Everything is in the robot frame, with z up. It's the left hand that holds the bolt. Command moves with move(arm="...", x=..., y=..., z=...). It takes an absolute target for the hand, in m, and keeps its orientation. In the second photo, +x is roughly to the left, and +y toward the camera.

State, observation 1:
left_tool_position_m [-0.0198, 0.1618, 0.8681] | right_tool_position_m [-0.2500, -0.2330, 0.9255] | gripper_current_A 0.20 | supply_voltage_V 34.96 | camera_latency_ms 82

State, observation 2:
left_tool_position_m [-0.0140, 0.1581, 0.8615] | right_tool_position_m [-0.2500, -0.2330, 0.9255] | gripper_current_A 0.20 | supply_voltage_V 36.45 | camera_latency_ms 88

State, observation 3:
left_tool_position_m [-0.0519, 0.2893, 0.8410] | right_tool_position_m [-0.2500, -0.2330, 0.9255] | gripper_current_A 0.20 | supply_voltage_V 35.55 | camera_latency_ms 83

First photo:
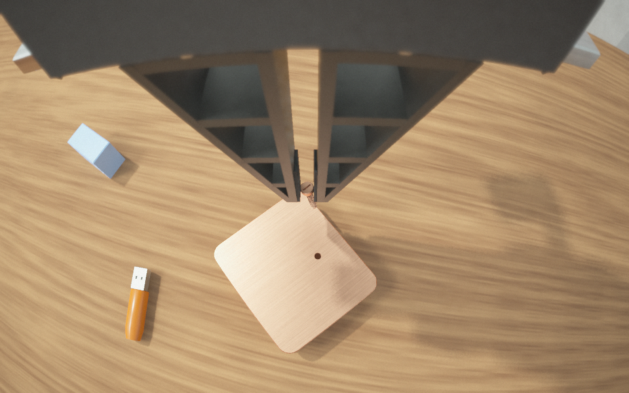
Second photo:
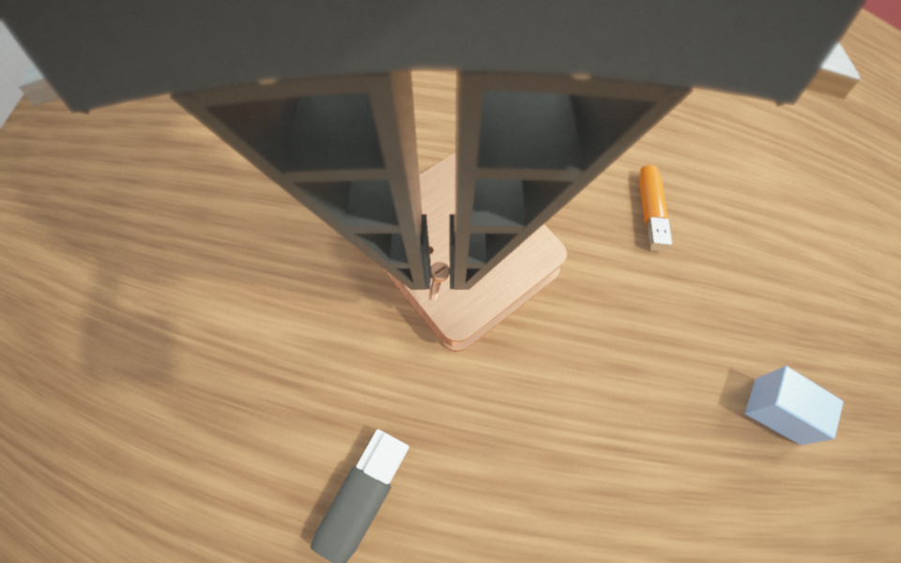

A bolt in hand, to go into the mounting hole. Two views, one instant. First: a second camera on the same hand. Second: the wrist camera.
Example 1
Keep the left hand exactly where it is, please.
move(arm="left", x=-0.0519, y=0.2893, z=0.8410)

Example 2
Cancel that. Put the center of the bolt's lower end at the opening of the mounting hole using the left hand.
move(arm="left", x=-0.0504, y=0.2676, z=0.8316)

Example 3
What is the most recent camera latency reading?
83 ms

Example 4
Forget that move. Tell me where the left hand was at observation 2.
[-0.0140, 0.1581, 0.8615]
